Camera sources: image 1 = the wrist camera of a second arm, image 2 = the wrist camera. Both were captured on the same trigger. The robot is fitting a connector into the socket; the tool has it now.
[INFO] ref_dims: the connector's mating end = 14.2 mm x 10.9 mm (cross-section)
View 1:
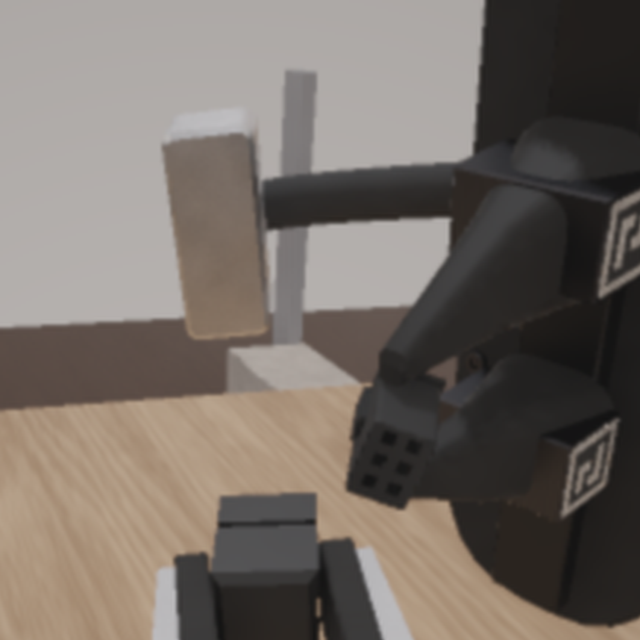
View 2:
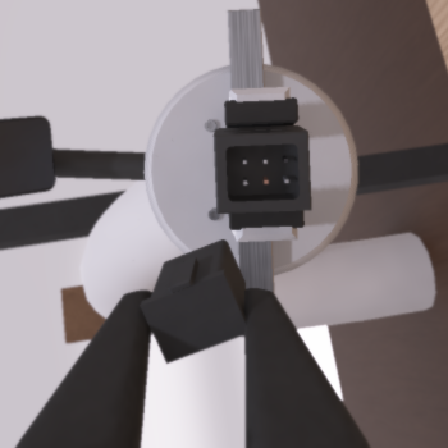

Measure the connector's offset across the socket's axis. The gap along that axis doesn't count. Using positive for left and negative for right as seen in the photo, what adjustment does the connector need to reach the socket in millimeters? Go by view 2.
-11.7 mm

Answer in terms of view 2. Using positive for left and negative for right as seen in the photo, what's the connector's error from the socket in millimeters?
+11.7 mm

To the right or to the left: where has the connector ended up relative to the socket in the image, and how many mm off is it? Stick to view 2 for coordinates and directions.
To the left, 11.7 mm

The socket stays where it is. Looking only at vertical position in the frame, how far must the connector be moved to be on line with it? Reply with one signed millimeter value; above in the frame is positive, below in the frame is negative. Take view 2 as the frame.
+20.2 mm

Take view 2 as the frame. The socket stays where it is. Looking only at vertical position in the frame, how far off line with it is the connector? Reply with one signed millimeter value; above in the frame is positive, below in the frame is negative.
-20.2 mm

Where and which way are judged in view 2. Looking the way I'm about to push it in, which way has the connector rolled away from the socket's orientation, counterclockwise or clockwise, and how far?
Counterclockwise, 20°.

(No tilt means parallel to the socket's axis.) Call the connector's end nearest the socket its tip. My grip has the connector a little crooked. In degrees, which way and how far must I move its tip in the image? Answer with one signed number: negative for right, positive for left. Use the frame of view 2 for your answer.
3°

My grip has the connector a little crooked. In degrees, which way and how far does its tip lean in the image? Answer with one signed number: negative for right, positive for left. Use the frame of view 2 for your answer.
-3°

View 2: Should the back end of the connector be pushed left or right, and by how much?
Right, 3°

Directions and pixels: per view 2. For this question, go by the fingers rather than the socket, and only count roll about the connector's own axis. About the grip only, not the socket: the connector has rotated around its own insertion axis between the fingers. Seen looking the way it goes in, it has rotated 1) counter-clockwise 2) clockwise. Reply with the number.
1

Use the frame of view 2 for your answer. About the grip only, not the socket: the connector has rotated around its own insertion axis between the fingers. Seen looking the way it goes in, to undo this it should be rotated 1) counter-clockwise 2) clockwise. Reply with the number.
2

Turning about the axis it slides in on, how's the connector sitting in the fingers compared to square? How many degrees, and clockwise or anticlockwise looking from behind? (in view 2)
20 degrees anticlockwise

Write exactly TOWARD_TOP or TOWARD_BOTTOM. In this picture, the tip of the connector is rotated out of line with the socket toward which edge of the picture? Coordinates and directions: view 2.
TOWARD_TOP
